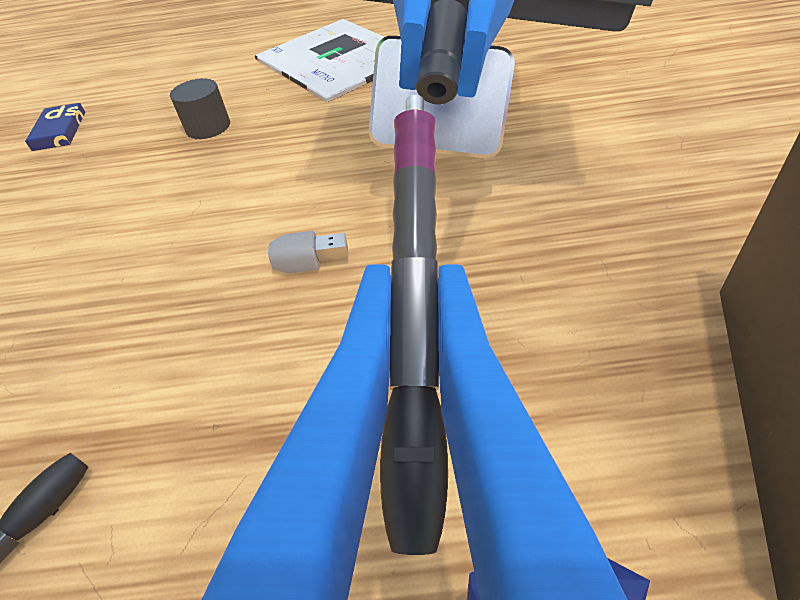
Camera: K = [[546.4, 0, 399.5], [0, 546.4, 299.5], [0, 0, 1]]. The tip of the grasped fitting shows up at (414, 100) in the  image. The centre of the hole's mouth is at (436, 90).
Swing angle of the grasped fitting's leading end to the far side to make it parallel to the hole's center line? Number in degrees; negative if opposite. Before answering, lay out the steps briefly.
If it were straight, the grasped fitting would be seen about 45° from end-on
It's seen about 54° from end-on
Its tail end leans 54 - 45 = 9° to the far side, so its leading end points to the near side
Final answer: 9
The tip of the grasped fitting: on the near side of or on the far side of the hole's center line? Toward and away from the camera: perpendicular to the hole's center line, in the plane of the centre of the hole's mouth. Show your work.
Leading end at (414, 100), hole at (436, 90)
Gap along the axis ≈ 11.4 mm
Pushed straight in, it lands at (422, 58)
Its miss has a component of 29.1 px to the near side
Scale that way ≈ 3.85 px/mm
Offset = 29.1 / 3.85 = 7.6 mm
Final answer: near side
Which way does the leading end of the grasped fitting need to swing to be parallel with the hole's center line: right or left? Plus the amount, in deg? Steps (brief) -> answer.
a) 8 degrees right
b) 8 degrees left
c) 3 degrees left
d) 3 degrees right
Leading end at (414, 100)
50 mm back along its center line: (414, 359)
If it were straight, that would be at (373, 343)
The difference has a component of 43.6 px right
At about 6.24 px/mm, that's 43.6 / 6.24 = 7.0 mm
Its tail end leans asin(7.0 / 50) = 8° that way, so its leading end points left
Final answer: a
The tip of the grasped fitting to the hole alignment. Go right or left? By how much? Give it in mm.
right, 4.0 mm
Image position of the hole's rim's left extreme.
(427, 88)
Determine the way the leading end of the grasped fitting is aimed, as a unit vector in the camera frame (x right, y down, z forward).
[0.01, -0.96, 0.27]
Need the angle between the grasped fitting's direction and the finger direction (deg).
41 degrees
